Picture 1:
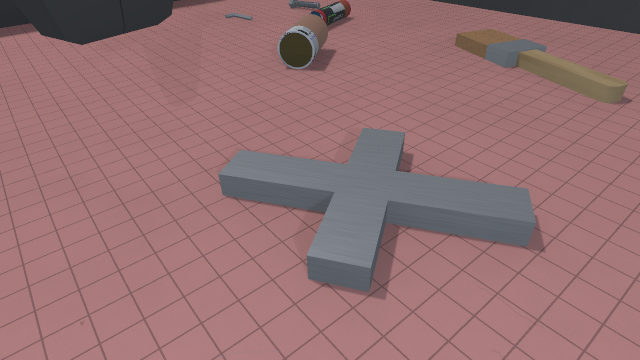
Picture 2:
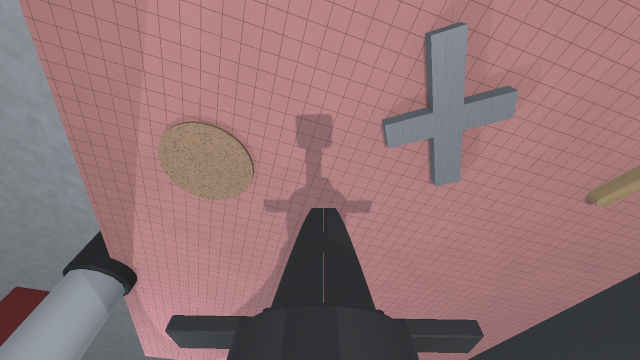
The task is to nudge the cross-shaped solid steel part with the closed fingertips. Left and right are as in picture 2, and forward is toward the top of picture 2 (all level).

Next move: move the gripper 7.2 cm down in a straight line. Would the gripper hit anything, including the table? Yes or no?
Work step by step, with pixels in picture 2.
Path of the gripper's tip: (323, 210) to (324, 149)
Height above the table: 10.5 cm to 3.3 cm
Nothing is in the way.
Answer: No
